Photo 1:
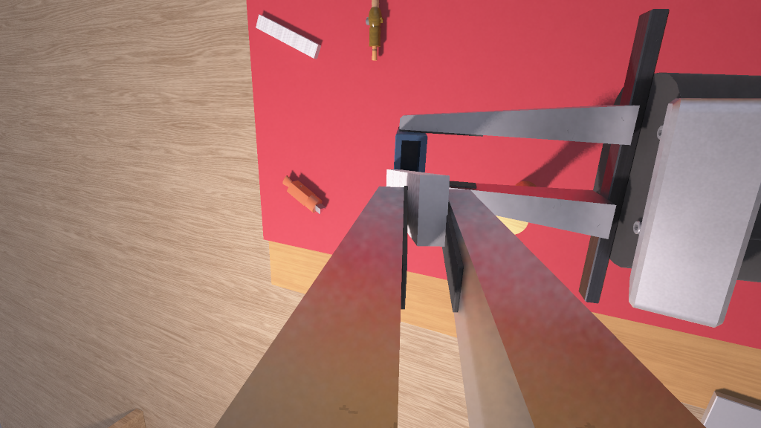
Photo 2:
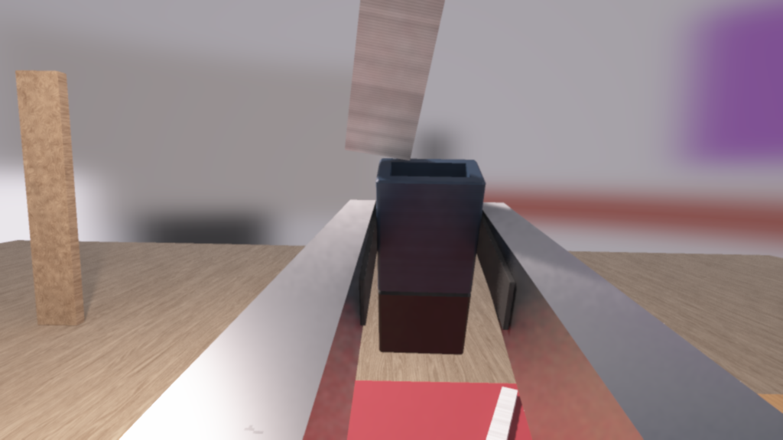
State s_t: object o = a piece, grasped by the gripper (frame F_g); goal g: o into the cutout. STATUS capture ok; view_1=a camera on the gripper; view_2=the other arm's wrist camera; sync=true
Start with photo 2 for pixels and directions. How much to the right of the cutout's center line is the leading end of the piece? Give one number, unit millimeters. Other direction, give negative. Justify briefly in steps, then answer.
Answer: Tip at (378, 149), cutout at (429, 169)
Gap along the axis ≈ 2.0 mm
Pushed straight in, it lands at (378, 157)
Its miss has a component of 51.1 px to the left
Scale that way ≈ 4.73 px/mm
Offset = 51.1 / 4.73 = 10.8 mm
Answer: -10.8

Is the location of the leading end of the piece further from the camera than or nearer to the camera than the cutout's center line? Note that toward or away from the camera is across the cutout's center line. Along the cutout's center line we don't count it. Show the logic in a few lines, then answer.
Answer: Tip at (378, 149), cutout at (429, 169)
Gap along the axis ≈ 2.0 mm
Pushed straight in, it lands at (378, 157)
Its miss has a component of 10.7 px further from the camera
Scale that way ≈ 1.71 px/mm
Offset = 10.7 / 1.71 = 6.3 mm
Answer: Further

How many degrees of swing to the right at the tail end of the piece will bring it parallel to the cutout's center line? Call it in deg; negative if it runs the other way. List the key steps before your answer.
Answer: Tip at (378, 149)
20 mm back along its center line: (393, 52)
If it were straight, that would be at (376, 48)
The difference has a component of 17.6 px to the right
At about 5.3 px/mm, that's 17.6 / 5.3 = 3.3 mm
Its tail end leans asin(3.3 / 20) = 9° that way, so its tip points to the left
Answer: -9

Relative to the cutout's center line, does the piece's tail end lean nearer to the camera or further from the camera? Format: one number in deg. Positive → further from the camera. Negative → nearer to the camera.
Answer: -7

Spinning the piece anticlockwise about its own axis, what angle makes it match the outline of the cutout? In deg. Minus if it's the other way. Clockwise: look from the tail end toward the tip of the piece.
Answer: -1

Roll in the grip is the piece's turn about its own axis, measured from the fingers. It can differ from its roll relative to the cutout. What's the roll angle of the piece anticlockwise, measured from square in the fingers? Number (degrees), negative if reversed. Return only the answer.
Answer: 0
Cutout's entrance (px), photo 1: (409, 160)
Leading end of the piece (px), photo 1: (393, 186)
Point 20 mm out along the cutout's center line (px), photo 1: (410, 168)
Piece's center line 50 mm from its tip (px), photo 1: (409, 196)
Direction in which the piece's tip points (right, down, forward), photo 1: [-0.06, -0.13, 0.99]
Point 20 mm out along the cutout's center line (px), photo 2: (435, 64)
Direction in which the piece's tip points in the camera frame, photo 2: [-0.16, 0.79, 0.59]
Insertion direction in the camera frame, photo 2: [0.00, 0.87, 0.49]
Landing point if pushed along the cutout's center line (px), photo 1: (393, 185)
